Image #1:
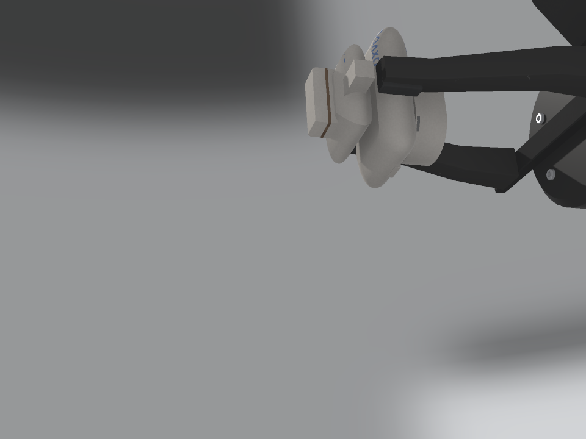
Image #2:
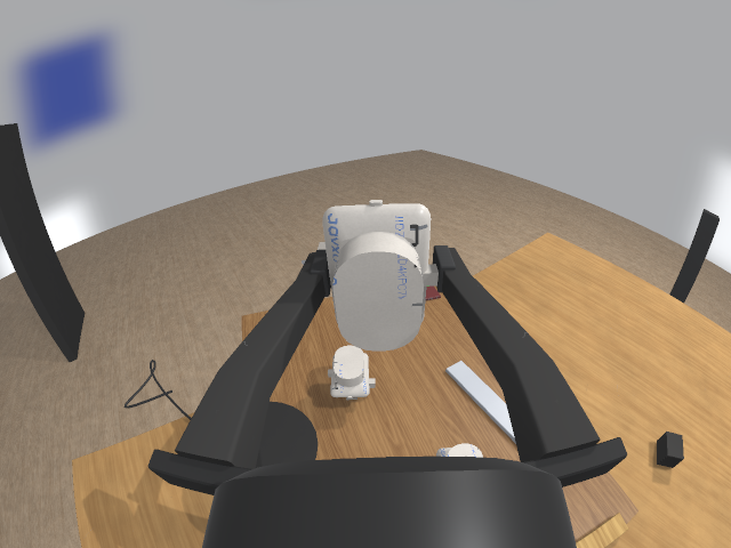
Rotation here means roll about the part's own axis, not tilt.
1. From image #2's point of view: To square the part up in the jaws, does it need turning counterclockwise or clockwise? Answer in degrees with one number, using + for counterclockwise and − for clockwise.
0
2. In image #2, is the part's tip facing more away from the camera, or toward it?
Away
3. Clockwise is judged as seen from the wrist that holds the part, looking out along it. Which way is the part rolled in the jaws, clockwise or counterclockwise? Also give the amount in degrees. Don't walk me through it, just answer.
0 degrees
